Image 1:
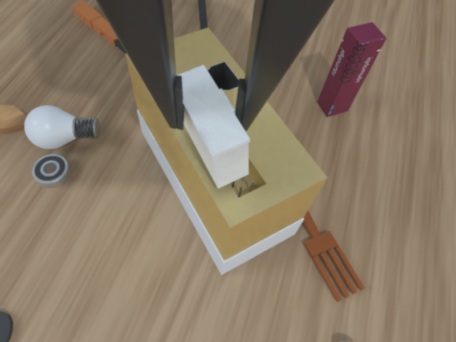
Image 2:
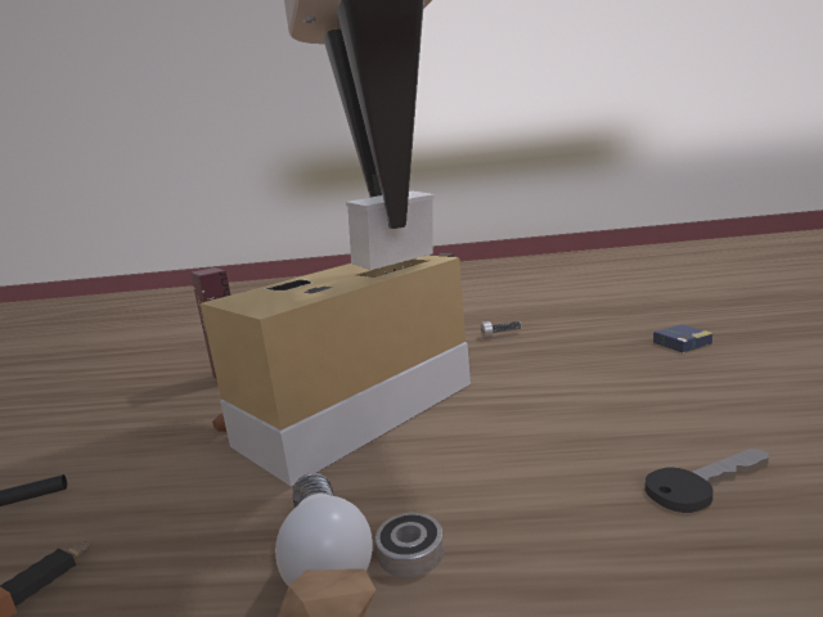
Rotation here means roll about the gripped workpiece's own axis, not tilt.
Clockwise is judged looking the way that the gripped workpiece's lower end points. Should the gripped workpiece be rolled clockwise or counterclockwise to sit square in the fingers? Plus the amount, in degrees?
26.4 degrees clockwise
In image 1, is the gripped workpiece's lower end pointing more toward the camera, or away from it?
away
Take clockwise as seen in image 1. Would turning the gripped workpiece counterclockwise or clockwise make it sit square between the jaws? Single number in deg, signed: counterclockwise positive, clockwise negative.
-26.4
